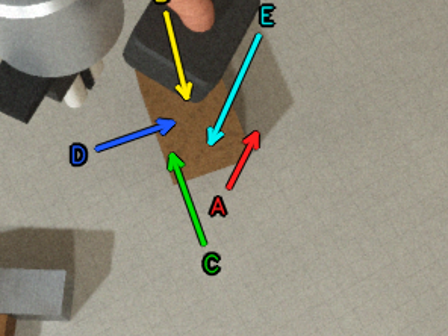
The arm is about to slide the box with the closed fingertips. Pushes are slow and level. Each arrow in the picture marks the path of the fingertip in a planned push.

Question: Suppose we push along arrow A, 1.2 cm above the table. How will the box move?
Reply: It slides, and turns counterclockwise by about 30° (seen from above).
